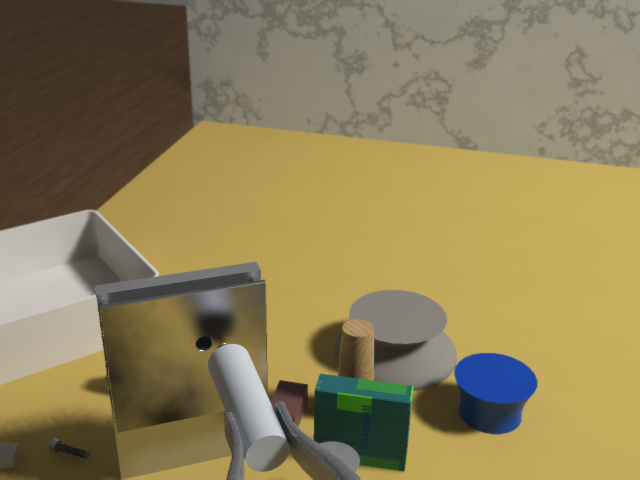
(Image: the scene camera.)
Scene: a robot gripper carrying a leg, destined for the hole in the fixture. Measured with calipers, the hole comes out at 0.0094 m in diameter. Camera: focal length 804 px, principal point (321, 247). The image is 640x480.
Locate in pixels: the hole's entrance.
(204, 343)
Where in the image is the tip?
(223, 348)
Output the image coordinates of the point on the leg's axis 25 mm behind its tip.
(234, 374)
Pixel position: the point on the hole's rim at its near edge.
(201, 337)
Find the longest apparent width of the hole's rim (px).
17
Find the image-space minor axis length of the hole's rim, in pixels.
13
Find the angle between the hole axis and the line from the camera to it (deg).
36
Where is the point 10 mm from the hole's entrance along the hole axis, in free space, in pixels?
(207, 353)
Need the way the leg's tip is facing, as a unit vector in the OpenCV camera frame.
[-0.34, -0.45, 0.83]
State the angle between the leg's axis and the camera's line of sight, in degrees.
37
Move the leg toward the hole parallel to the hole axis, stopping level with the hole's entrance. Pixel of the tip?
(221, 343)
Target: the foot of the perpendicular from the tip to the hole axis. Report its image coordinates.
(206, 349)
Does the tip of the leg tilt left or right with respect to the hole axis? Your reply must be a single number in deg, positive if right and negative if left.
-1
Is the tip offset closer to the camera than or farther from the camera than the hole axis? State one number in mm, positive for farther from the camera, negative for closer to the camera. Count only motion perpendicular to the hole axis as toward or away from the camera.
4.3
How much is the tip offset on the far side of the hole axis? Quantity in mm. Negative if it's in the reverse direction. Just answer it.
4.3
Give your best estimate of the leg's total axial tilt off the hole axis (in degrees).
1
